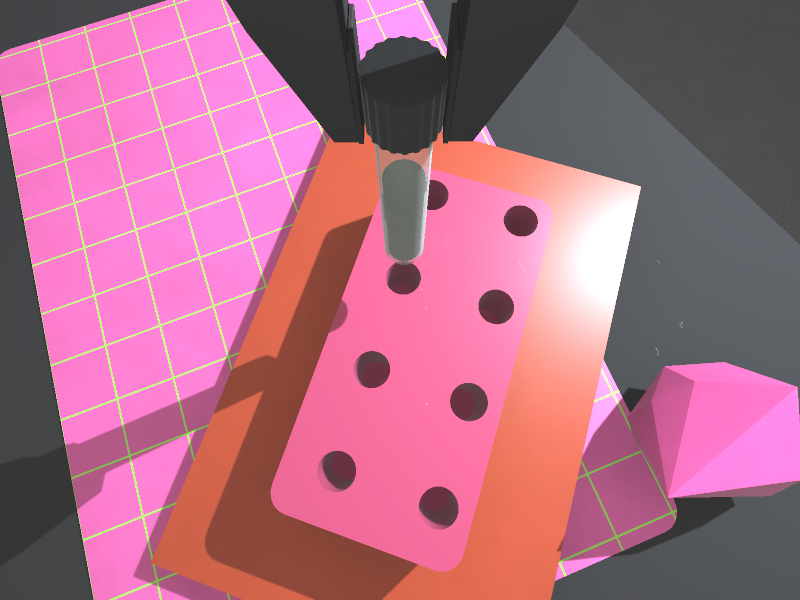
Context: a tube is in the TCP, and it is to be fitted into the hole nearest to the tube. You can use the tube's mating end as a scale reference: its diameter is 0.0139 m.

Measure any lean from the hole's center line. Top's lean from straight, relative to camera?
4° away from the camera.

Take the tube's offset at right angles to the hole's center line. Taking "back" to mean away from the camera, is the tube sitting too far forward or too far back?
too far back

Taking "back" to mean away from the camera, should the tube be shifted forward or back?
forward

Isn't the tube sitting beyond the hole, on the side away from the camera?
Yes
